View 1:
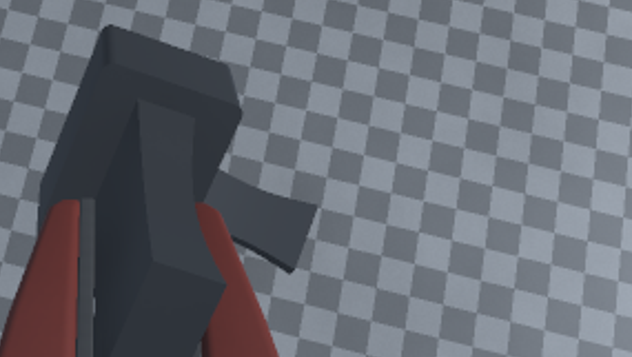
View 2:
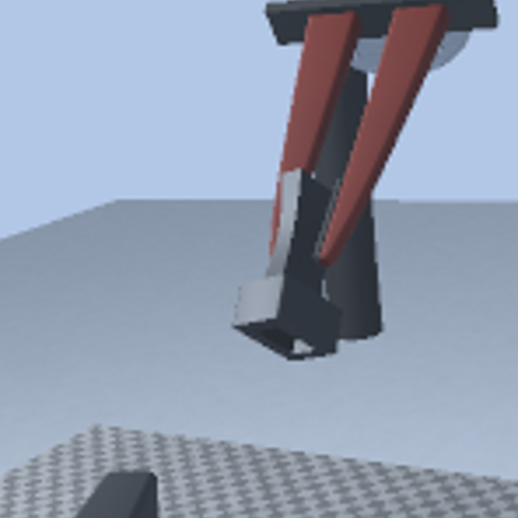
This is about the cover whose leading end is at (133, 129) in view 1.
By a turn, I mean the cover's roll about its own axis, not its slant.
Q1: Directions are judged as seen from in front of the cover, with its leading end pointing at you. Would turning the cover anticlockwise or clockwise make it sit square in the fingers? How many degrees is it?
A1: 19 deg clockwise
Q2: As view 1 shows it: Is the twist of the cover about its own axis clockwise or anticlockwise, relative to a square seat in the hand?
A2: clockwise
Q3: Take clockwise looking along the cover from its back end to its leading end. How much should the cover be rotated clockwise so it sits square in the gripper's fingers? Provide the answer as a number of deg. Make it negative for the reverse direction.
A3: -19
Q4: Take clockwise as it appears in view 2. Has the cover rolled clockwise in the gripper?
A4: no
